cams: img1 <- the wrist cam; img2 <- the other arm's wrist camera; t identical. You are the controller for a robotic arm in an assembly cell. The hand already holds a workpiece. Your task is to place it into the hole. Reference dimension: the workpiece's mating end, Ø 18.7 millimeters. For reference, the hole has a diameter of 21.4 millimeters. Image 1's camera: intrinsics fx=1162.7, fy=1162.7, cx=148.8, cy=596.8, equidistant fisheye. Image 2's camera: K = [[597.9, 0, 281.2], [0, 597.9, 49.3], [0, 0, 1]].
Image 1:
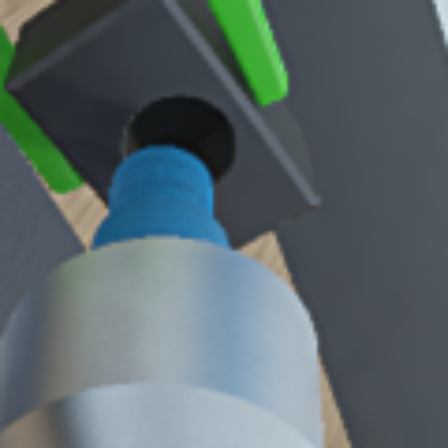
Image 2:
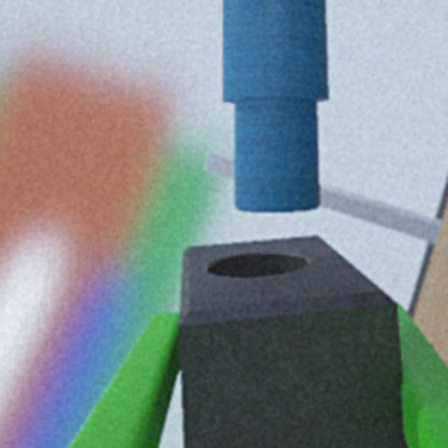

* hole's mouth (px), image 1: (179,146)
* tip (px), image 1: (161,187)
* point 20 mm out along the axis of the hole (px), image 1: (182,193)
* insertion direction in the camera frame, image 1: [0.00, -0.74, 0.68]
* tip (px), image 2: (277,208)
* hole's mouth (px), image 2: (257,263)
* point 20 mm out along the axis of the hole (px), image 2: (252,167)
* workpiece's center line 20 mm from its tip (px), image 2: (276,115)
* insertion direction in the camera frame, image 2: [0.06, 0.99, -0.12]
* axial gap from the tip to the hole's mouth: 11 mm
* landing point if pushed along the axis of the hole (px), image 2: (280,260)
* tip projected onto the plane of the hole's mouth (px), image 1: (161,163)
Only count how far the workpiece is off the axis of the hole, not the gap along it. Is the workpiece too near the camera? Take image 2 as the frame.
No
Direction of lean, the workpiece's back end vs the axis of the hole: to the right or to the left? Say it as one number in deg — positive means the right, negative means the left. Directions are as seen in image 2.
+2
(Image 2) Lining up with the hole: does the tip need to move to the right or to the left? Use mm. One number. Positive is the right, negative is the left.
-5
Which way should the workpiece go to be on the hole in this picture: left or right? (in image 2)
left
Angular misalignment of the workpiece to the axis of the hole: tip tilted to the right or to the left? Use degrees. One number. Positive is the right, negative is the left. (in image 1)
+1
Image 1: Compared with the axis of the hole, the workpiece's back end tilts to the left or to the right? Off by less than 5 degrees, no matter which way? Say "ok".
ok
